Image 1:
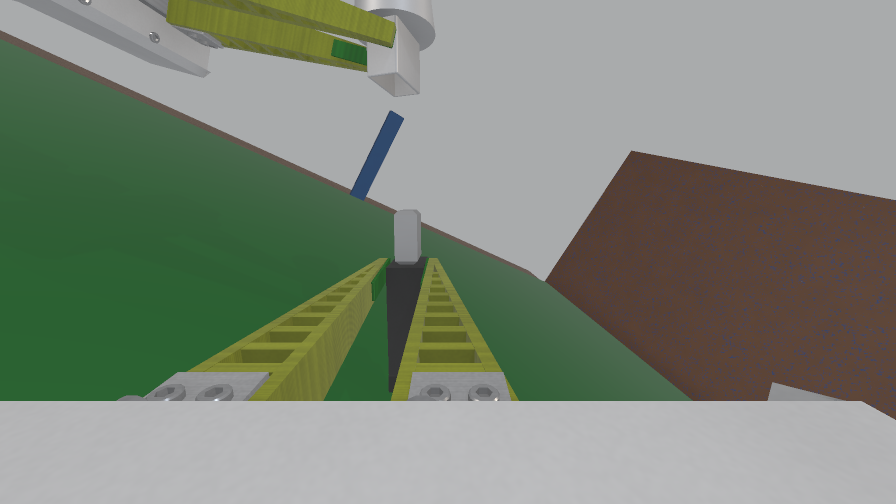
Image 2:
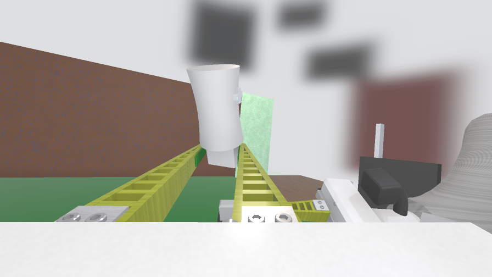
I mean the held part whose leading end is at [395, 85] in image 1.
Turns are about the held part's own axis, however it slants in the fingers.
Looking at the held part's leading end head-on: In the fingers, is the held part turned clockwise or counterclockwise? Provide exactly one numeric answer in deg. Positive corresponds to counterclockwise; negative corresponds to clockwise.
17.5

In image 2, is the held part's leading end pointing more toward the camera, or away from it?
Away
